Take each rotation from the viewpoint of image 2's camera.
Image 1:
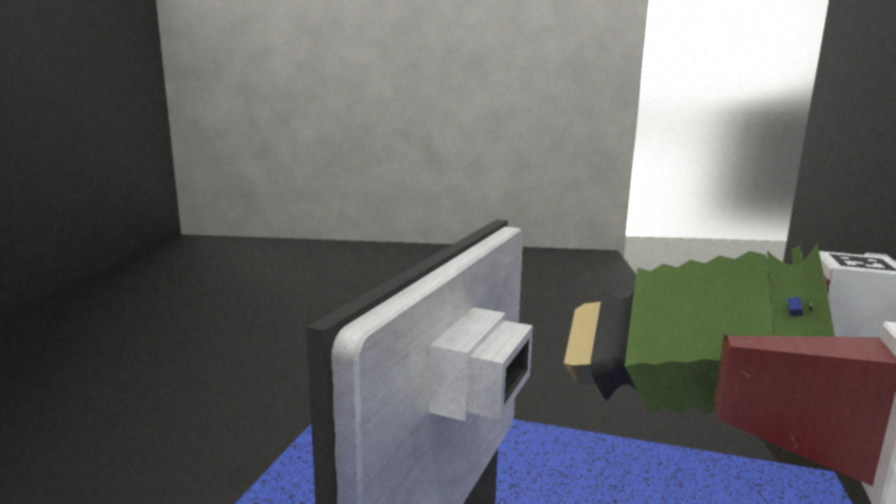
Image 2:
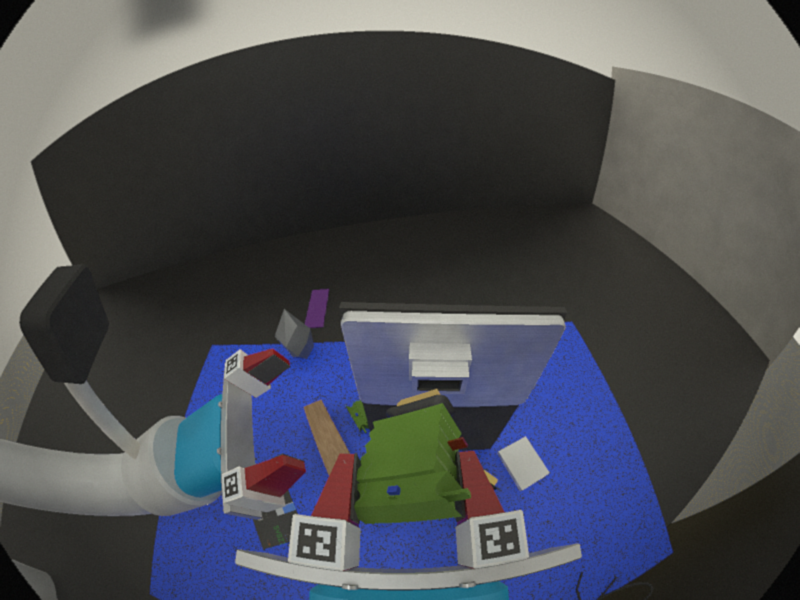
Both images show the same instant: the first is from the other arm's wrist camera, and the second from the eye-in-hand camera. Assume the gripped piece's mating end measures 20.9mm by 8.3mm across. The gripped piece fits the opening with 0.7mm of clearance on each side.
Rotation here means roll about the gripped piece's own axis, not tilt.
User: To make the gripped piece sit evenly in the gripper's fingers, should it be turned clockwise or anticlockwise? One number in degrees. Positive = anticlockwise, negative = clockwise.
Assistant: -28
